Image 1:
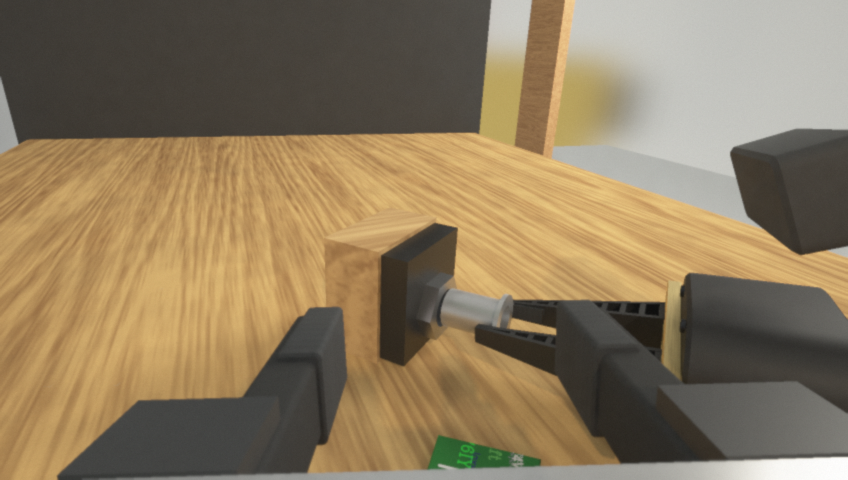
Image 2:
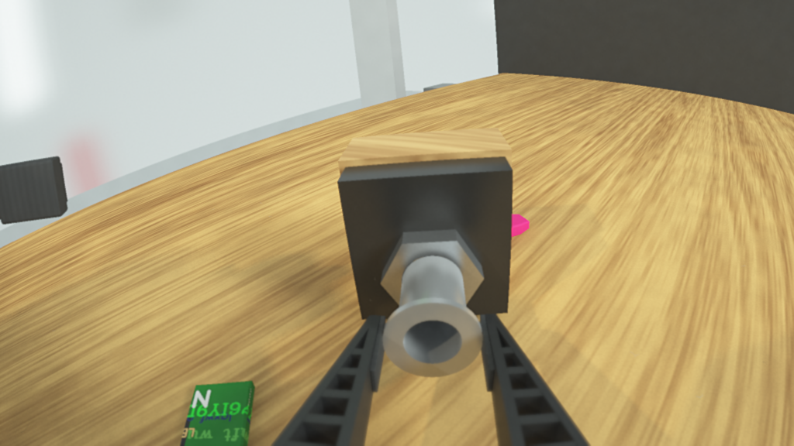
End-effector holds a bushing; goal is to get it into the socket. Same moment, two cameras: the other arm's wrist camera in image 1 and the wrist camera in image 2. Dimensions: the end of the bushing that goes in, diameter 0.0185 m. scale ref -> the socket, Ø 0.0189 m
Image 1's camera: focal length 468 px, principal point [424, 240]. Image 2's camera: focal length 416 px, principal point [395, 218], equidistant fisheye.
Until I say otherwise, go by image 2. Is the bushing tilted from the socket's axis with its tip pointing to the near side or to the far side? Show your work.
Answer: Tip at [432, 282]
20 mm back along its center line: [432, 323]
If it were straight, that would be at [432, 325]
The difference has a component of 2.2 px to the near side
At about 2.83 px/mm, that's 2.2 / 2.83 = 0.8 mm
Its back end leans asin(0.8 / 20) = 2° that way, so its tip points to the far side
=> far side
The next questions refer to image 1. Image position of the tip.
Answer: [448, 306]
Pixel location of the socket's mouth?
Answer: [445, 307]
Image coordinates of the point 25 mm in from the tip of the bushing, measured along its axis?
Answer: [498, 319]
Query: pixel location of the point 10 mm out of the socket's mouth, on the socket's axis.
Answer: [464, 313]
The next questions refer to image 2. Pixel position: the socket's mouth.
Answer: [432, 281]
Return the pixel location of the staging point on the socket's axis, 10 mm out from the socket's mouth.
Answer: [432, 301]
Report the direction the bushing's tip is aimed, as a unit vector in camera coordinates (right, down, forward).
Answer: [0.07, -0.41, 0.91]
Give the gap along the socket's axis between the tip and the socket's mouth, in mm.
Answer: 1.9 mm
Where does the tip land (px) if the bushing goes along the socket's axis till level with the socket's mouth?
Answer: [432, 278]
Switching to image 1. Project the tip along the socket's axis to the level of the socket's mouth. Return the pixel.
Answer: [445, 305]
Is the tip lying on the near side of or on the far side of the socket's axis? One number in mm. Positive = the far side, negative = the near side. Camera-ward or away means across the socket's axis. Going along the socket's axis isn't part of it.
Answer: -0.3
